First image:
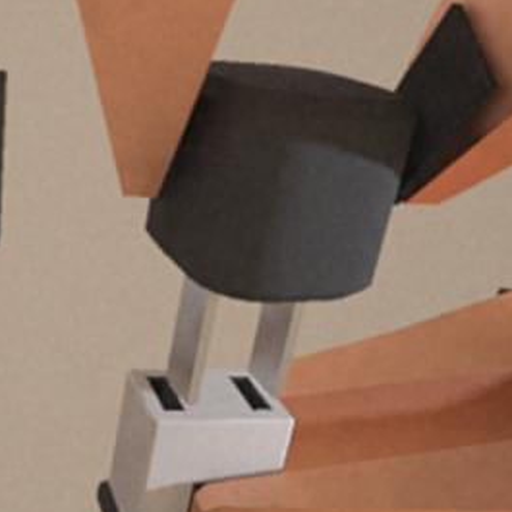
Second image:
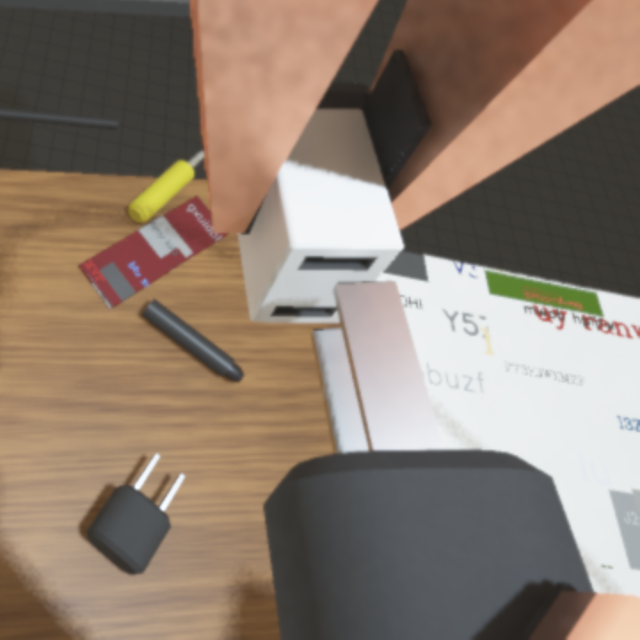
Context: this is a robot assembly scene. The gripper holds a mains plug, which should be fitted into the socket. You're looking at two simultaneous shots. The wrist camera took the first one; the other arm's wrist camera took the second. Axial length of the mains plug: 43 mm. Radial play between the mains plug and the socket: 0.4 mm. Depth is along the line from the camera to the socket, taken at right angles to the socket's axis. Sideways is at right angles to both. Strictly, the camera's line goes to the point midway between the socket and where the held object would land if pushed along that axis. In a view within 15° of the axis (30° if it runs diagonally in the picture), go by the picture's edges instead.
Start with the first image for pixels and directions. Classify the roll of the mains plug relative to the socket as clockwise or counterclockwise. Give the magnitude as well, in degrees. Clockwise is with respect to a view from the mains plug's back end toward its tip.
Counterclockwise, 6 degrees
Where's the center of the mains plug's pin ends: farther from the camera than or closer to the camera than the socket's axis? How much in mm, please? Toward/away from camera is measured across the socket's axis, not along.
Closer, 2.3 mm
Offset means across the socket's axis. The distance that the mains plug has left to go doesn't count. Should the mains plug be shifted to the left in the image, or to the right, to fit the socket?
It should be shifted to the left.
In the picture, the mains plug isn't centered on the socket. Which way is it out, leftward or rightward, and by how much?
Rightward, 1.8 mm
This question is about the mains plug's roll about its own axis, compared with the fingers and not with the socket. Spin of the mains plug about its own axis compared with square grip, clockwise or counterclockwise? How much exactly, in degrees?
Counterclockwise, 16 degrees
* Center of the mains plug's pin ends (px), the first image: (222,389)
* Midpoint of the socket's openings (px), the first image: (208,392)
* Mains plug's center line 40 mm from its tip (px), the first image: (285,98)
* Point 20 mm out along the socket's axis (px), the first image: (235,262)
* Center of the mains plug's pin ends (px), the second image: (349,307)
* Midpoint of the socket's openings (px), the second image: (319,289)
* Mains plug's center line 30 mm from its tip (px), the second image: (419,605)
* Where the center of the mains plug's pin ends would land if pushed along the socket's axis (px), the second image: (344,287)
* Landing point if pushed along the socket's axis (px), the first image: (219,405)
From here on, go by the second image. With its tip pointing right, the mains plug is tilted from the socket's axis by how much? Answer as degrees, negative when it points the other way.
0
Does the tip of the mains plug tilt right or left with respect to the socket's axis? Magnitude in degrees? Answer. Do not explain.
0 degrees
